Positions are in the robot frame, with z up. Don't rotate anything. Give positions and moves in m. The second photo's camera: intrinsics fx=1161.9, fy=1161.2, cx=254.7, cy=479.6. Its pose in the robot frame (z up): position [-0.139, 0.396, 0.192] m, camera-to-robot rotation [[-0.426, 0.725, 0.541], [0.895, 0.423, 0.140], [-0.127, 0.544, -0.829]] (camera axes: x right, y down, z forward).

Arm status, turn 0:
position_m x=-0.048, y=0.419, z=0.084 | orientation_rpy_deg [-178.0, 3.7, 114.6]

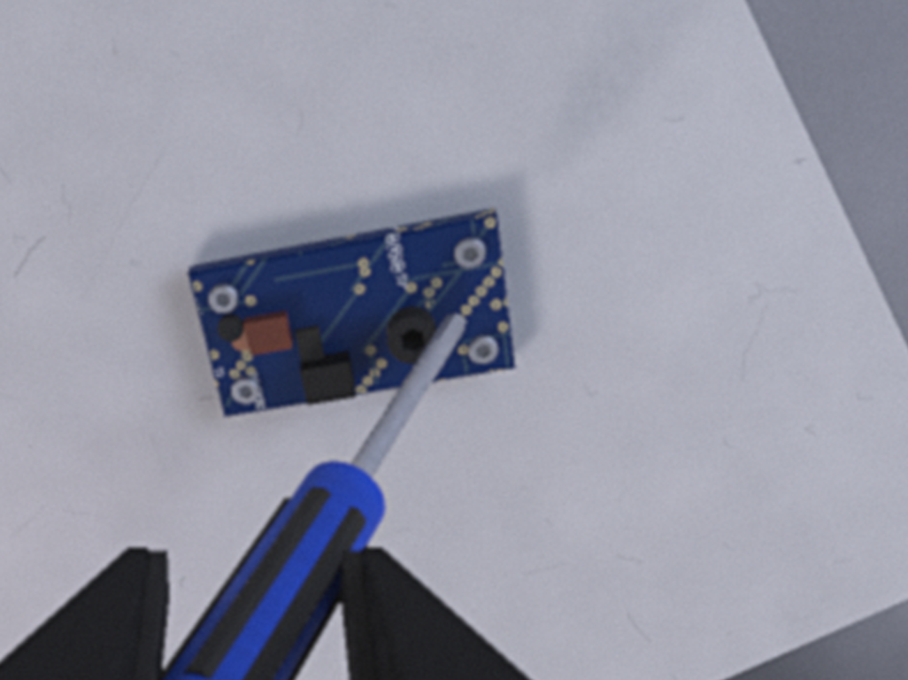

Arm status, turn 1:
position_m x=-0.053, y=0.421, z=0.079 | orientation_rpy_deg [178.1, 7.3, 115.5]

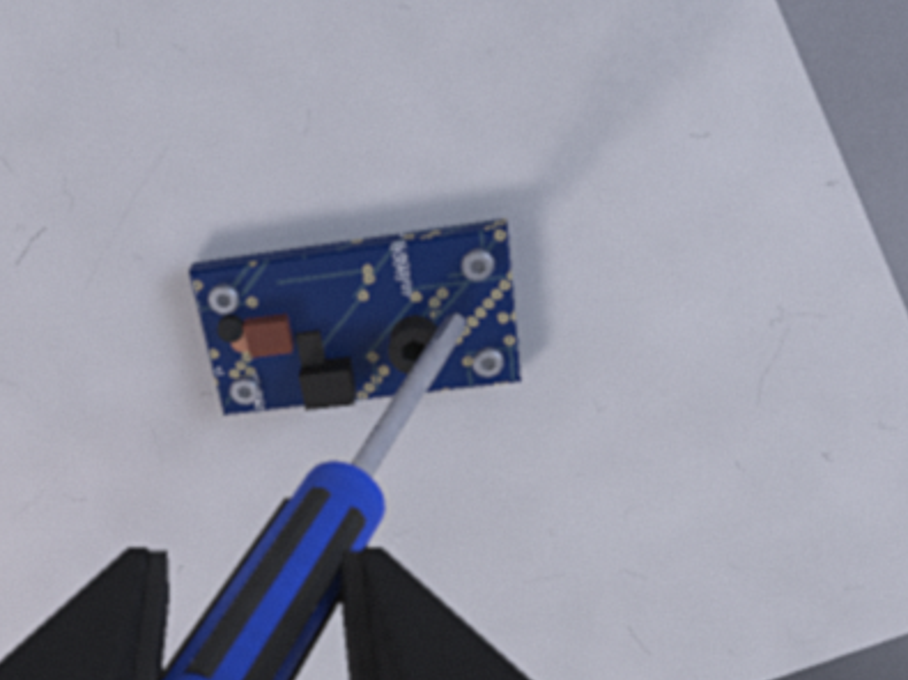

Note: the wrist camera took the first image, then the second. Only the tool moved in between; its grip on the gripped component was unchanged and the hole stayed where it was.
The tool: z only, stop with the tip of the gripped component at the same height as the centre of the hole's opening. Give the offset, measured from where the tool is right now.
x=0.000, y=0.000, z=-0.002
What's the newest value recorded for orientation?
[178.1, 7.3, 115.5]
